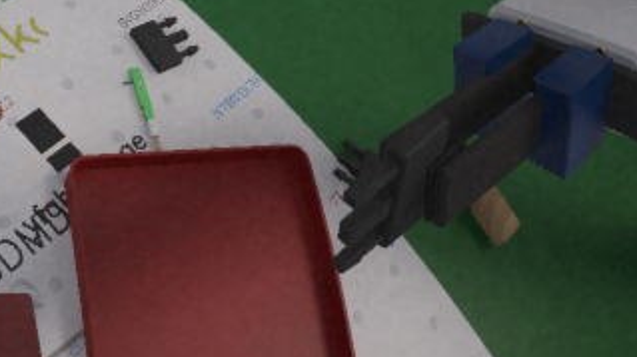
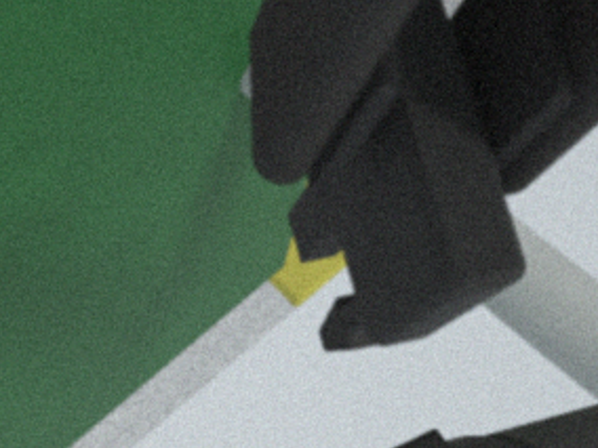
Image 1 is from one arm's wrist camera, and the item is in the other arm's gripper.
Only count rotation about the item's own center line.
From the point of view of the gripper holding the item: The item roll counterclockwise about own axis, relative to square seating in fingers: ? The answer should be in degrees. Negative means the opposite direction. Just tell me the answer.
14.3
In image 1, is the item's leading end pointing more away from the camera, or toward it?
Toward
